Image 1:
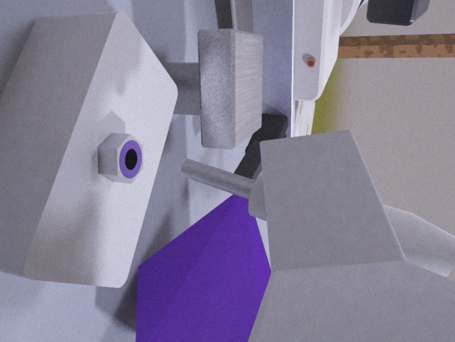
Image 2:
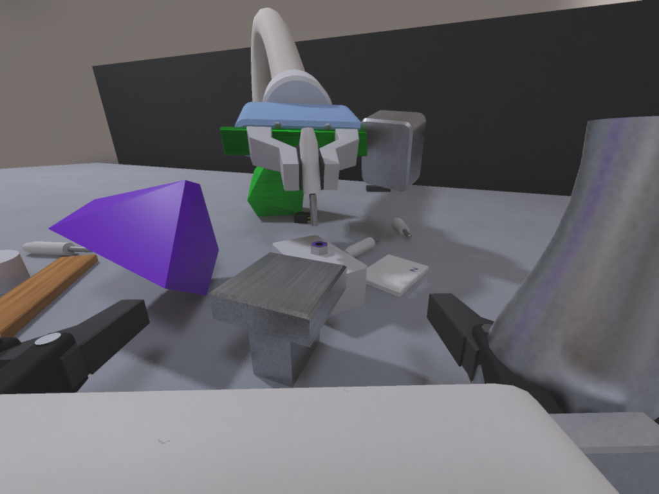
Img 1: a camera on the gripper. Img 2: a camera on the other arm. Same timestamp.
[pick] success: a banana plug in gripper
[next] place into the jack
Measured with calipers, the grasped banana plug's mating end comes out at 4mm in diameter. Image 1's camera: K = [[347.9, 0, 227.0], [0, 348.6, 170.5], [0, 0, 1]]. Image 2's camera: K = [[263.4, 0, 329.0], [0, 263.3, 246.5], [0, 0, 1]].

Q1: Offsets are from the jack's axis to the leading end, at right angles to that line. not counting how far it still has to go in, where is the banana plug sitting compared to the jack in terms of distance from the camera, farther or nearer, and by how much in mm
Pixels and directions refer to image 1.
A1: farther, 3 mm

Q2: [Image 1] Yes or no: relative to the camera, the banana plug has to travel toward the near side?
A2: Yes

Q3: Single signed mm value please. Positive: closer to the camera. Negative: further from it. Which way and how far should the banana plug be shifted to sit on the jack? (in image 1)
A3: 3

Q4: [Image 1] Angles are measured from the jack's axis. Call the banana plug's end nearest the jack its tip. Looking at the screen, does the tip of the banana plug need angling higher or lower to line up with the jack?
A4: Lower

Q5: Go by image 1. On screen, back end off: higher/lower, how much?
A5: Lower, 11°

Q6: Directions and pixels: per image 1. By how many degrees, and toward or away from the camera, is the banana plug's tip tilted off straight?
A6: 6 degrees, away from the camera.
